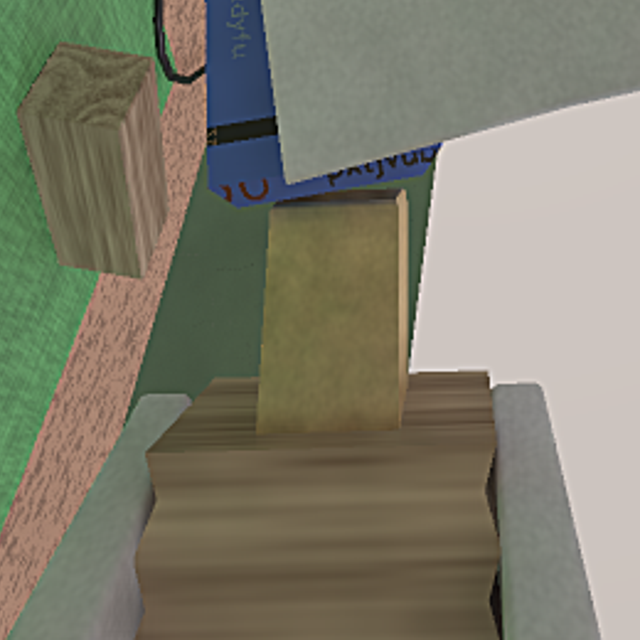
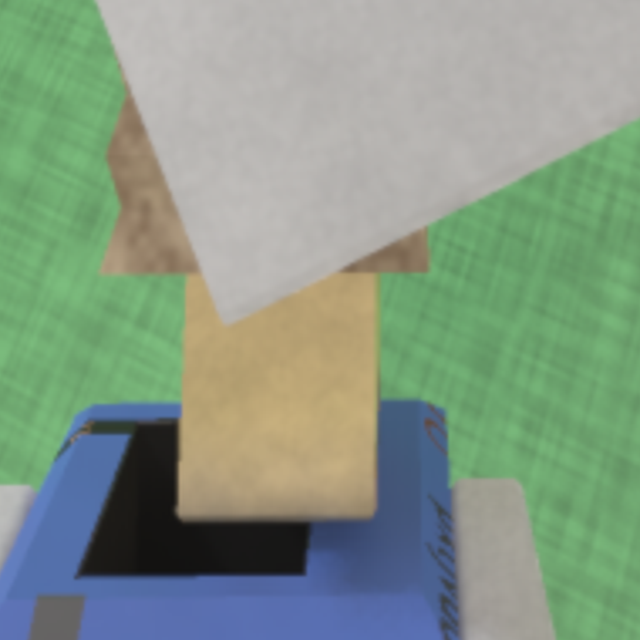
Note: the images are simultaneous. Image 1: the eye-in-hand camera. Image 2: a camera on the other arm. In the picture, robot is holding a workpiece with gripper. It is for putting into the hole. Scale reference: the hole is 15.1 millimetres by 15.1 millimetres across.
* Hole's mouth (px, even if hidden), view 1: (352, 177)
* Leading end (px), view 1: (343, 195)
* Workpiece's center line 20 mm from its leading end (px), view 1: (337, 422)
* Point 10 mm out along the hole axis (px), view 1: (361, 275)
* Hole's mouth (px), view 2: (212, 489)
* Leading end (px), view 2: (287, 466)
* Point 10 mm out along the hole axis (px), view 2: (212, 347)
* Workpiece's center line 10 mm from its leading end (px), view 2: (290, 316)
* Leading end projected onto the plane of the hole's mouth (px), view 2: (287, 483)
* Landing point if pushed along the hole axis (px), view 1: (342, 182)

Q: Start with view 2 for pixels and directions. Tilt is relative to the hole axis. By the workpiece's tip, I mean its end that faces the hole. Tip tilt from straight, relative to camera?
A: 7° toward the camera.

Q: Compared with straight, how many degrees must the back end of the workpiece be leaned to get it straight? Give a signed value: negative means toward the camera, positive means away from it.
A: -7°

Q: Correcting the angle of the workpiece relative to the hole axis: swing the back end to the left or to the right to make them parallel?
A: Left

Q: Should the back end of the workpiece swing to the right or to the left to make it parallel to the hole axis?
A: Left

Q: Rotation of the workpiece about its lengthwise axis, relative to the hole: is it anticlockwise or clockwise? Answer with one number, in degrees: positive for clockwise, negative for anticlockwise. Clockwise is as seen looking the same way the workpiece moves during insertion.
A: 0

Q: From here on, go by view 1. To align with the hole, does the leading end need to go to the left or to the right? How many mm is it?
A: Right, 1 mm

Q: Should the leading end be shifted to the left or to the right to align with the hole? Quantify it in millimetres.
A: Right, 1 mm
